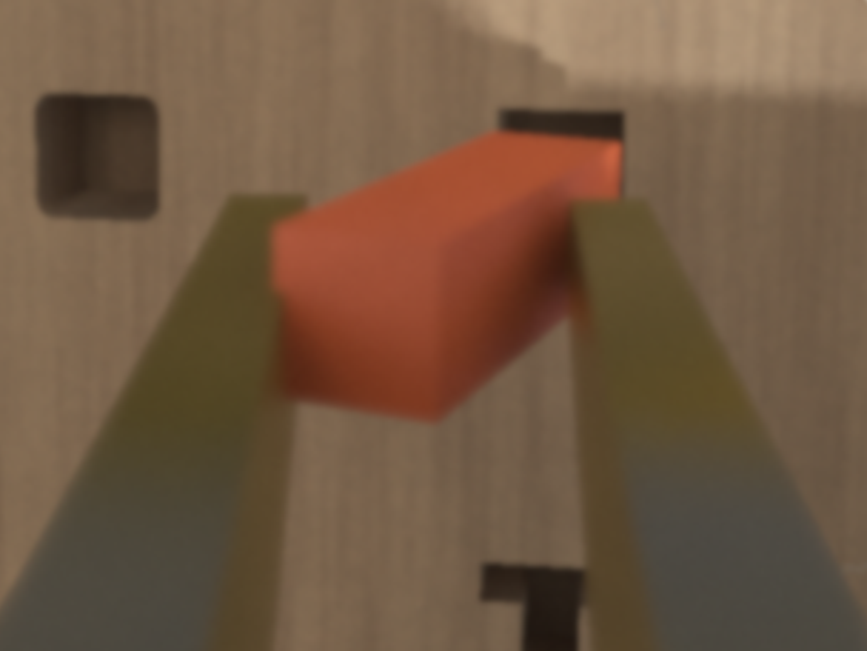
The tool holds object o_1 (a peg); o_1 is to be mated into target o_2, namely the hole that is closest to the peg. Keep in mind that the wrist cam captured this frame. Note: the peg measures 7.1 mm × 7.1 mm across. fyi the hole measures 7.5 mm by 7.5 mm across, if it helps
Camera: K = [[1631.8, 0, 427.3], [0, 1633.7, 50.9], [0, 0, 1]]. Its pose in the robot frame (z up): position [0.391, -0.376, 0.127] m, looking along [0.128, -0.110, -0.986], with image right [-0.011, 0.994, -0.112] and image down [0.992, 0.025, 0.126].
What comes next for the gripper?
Tilt the peg's tail end 16.6 degrees to the right, pivoting on its tip. Shift the peg 1 mm toward the bottom of the picture. Then push it straight in.
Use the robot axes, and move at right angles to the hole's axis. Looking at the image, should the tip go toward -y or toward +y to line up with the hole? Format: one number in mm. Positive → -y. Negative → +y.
0
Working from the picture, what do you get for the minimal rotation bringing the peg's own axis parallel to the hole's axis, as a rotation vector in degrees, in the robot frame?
[-17, 0, 0]
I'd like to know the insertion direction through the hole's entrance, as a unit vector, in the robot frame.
[0.00, 0.00, -1.00]
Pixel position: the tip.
[553, 203]
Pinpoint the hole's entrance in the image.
[560, 172]
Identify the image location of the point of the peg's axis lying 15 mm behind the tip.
[445, 268]
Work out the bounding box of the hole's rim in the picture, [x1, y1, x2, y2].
[496, 108, 625, 236]
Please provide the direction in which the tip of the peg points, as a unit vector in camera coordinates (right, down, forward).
[0.39, -0.11, 0.91]
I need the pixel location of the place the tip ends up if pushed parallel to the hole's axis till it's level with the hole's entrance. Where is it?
[560, 163]
